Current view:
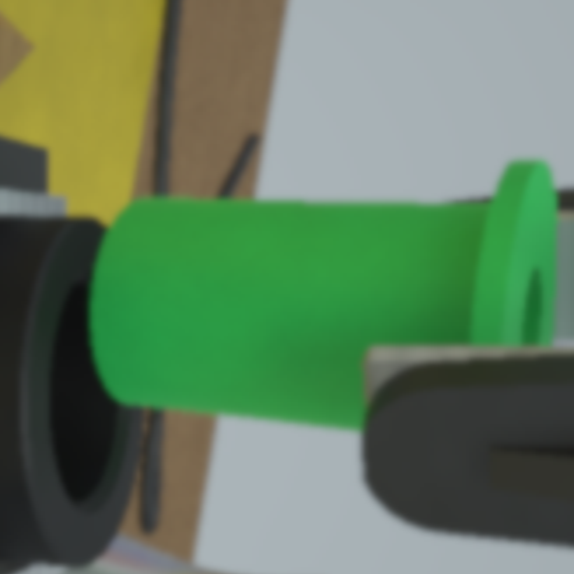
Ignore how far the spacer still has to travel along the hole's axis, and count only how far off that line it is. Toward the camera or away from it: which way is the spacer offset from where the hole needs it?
Away

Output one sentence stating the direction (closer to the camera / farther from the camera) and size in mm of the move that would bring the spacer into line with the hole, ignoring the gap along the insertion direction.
Move it 3.3 mm closer to the camera.

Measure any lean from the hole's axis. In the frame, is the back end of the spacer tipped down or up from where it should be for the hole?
down

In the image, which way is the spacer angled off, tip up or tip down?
Tip up

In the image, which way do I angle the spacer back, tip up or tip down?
Tip down

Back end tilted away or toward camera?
toward

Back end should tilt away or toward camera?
away

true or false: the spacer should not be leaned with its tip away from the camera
true

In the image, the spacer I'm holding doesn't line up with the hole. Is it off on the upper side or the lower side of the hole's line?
upper

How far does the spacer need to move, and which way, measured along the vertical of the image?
8.4 mm toward the bottom
